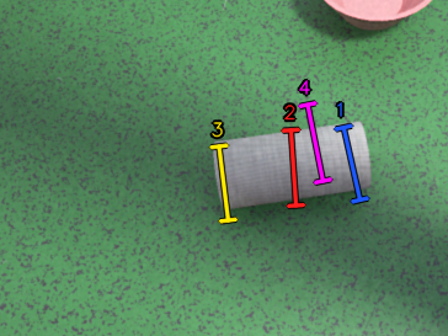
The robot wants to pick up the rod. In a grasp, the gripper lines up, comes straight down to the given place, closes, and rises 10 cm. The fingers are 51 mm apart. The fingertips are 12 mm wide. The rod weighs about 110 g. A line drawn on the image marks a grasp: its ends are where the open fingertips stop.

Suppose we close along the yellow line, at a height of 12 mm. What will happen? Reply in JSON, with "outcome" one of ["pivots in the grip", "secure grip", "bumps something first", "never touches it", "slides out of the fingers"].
{"outcome": "secure grip"}
